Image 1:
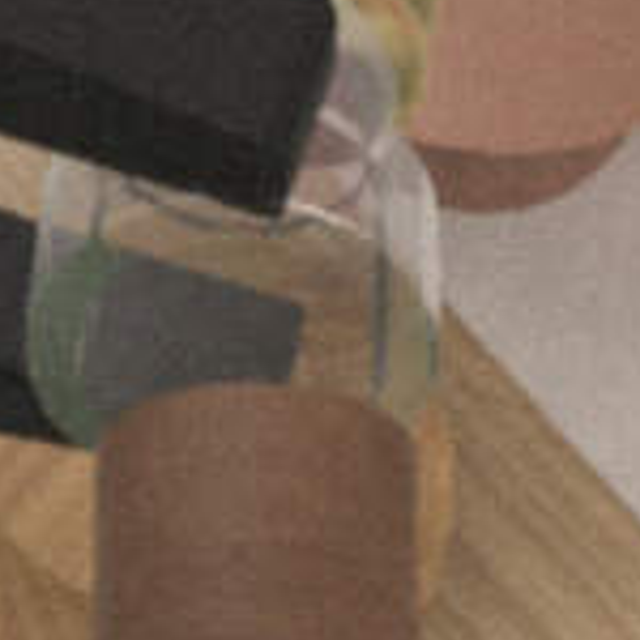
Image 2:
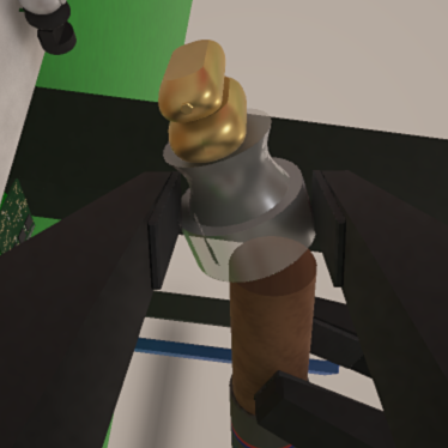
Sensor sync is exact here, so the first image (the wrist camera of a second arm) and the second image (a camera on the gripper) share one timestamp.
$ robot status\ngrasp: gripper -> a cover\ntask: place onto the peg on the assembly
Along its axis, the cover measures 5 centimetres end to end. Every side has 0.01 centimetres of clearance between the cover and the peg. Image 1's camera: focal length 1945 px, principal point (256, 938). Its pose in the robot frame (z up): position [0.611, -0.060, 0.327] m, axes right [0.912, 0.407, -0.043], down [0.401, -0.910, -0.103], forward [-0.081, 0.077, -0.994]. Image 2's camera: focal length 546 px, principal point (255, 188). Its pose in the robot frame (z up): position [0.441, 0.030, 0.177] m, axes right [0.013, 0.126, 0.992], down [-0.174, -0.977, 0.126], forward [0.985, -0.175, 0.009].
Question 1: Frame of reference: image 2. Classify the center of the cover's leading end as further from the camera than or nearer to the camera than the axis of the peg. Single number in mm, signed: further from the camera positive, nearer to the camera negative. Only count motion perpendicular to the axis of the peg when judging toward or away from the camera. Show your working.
Image 2: leading end at (255, 238), peg at (272, 264)
Image 1: leading end at (232, 365), peg at (255, 461)
Let g be the gap along the axis, d the offset away from image 2's camera, and s the offset to the right in image 2
s ≈ -4.7 mm
In image 2 it looks 6.4 mm out along the axis: 0.74 g + 0.67 d + 0.01 s = 6.4
In image 1 it looks -1.8 mm across the axis (right is positive): 1.0 d = -1.8
Solving: g = 10.3 mm, d = -1.8 mm
So: -1.8

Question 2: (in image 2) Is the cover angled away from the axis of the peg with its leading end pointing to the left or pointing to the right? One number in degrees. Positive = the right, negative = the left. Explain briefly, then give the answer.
Leading end at (255, 238)
50 mm back along its center line: (187, 59)
If it were straight, that would be at (255, 52)
The difference has a component of 69.2 px to the left
At about 4.73 px/mm, that's 69.2 / 4.73 = 14.6 mm
Its back end leans asin(14.6 / 50) = 17° that way, so its leading end points to the right
So: 17

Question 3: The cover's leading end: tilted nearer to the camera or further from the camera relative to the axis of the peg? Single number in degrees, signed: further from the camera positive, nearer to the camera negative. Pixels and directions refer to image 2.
-2
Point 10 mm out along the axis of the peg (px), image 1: (255, 340)
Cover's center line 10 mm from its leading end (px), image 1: (237, 275)
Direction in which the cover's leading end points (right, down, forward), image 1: [-0.03, 0.87, -0.49]
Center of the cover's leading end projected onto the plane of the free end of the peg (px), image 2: (255, 268)
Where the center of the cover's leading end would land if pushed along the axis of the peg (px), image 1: (232, 488)

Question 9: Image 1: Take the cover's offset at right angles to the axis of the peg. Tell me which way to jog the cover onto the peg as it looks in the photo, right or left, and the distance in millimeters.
Right, 1.8 millimeters
